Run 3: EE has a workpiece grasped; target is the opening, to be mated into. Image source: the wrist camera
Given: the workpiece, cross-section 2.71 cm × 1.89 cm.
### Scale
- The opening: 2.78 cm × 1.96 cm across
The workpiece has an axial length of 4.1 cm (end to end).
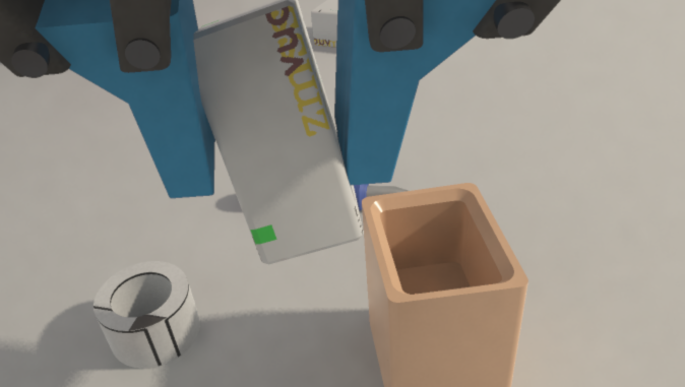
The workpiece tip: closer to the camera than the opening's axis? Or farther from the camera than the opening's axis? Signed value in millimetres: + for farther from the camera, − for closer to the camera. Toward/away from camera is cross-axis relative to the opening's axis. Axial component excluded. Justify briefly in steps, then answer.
Bottom at (312, 224), opening at (436, 236)
Gap along the axis ≈ 12.2 mm
Pushed straight in, it lands at (318, 269)
Its miss has a component of 28.6 px closer to the camera
Scale that way ≈ 3.16 px/mm
Offset = 28.6 / 3.16 = 9.1 mm
Answer: -9.1
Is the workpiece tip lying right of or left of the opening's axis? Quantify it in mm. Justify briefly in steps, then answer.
Bottom at (312, 224), opening at (436, 236)
Gap along the axis ≈ 12.2 mm
Pushed straight in, it lands at (318, 269)
Its miss has a component of 119.4 px left
Scale that way ≈ 4.83 px/mm
Offset = 119.4 / 4.83 = 24.7 mm
Answer: 24.7 mm left
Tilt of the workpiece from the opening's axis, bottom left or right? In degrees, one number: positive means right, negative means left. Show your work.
Bottom at (312, 224)
30 mm back along its center line: (263, 77)
If it were straight, that would be at (293, 84)
The difference has a component of 35.9 px left
At about 5.74 px/mm, that's 35.9 / 5.74 = 6.3 mm
Its rear end leans asin(6.3 / 30) = 12° that way, so its bottom points right
Answer: +12
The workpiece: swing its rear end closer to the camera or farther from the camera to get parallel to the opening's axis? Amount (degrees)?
14° closer
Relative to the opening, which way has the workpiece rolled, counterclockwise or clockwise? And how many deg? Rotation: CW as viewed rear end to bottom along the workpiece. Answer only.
2° clockwise
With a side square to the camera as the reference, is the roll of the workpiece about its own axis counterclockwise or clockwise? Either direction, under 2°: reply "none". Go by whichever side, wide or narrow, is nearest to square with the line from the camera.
Clockwise
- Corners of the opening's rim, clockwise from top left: (378, 204), (463, 192), (505, 275), (403, 288)
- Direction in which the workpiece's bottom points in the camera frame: [0.32, 0.88, 0.35]
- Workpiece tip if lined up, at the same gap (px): (437, 190)
